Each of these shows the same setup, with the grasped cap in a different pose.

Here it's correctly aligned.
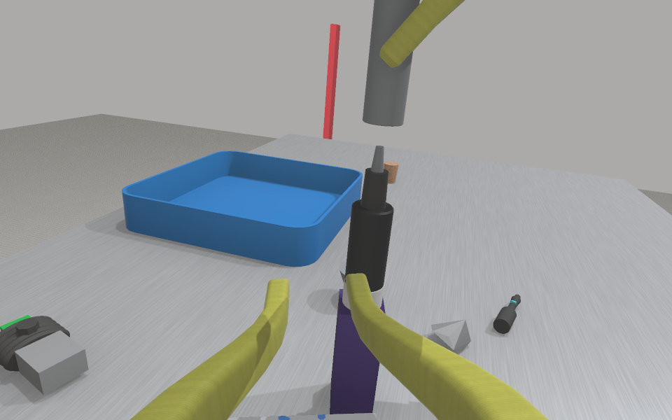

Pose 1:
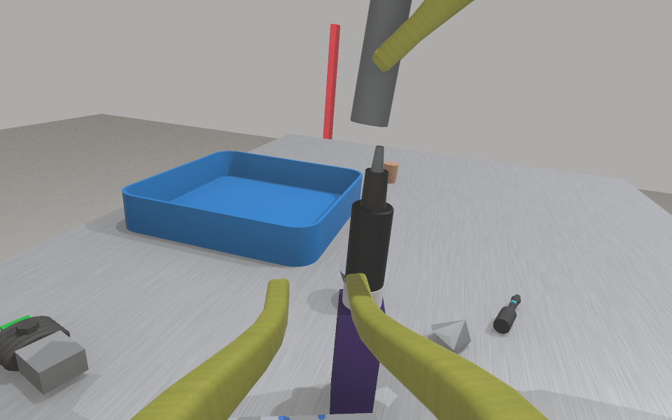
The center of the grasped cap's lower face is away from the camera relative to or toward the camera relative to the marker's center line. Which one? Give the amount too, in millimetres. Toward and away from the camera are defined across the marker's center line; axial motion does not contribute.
Away, 10 mm

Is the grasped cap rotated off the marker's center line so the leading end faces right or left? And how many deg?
Left, 4 degrees
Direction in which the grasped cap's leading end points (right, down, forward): [-0.16, 0.95, 0.28]
